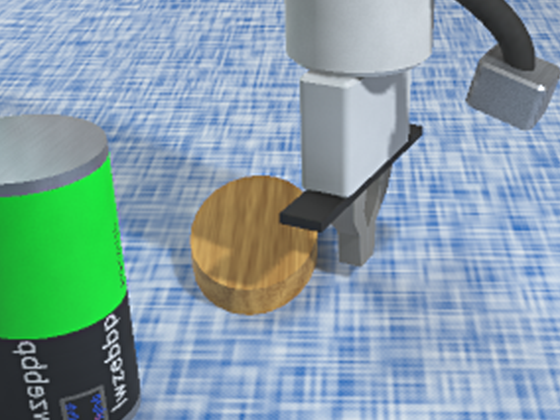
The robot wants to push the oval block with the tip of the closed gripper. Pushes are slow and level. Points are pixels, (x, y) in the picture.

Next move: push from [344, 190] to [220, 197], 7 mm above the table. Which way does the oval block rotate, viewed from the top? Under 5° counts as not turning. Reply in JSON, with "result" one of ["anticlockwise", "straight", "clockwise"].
{"result": "anticlockwise"}

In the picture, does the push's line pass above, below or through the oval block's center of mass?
Above it

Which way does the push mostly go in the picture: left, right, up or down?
left
